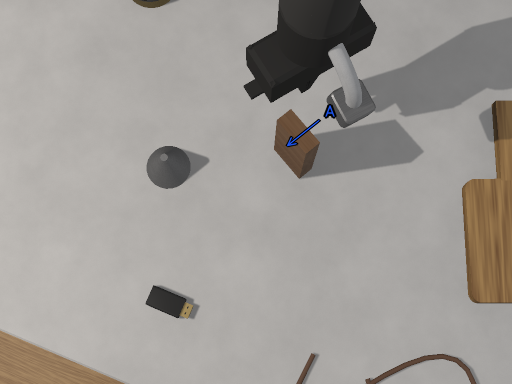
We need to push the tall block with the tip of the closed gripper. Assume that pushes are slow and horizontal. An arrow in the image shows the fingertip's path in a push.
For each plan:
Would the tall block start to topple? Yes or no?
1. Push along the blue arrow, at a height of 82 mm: Yes
